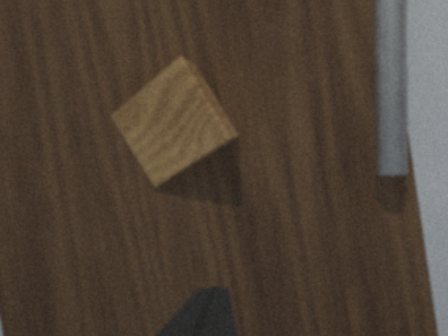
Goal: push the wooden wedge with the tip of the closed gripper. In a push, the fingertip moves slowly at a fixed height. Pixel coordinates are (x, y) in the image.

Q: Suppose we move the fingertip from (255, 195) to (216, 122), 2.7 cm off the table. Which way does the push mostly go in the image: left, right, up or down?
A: up

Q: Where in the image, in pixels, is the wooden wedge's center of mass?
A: (182, 118)

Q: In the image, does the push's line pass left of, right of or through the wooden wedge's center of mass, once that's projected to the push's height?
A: Right of it

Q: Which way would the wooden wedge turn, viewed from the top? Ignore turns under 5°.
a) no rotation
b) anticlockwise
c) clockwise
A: b
